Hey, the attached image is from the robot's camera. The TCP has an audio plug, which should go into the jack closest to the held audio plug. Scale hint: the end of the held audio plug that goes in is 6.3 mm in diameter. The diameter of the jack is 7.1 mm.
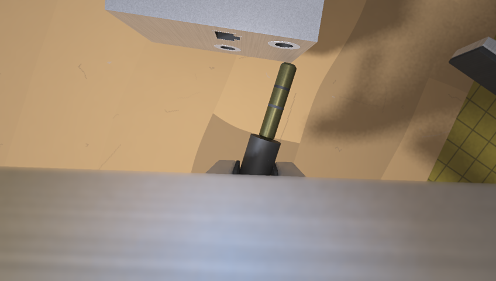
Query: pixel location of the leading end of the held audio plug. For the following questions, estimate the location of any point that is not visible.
x=289, y=64
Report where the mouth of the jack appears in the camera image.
x=284, y=45
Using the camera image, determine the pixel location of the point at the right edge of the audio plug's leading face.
x=295, y=65
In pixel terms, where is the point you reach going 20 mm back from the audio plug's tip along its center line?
x=273, y=114
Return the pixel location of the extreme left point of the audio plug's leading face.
x=284, y=62
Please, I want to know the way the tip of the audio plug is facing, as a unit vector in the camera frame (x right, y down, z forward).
[0.29, -0.95, -0.13]
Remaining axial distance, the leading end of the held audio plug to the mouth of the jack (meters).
0.0069 m
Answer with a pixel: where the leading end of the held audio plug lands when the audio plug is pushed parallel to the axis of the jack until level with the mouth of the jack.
x=292, y=45
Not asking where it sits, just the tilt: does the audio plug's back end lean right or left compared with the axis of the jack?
left
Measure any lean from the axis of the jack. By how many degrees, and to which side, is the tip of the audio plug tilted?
9° to the right
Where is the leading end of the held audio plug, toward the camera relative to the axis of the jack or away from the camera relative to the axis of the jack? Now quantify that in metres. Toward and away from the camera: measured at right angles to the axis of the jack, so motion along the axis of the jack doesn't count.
toward, 0.0013 m
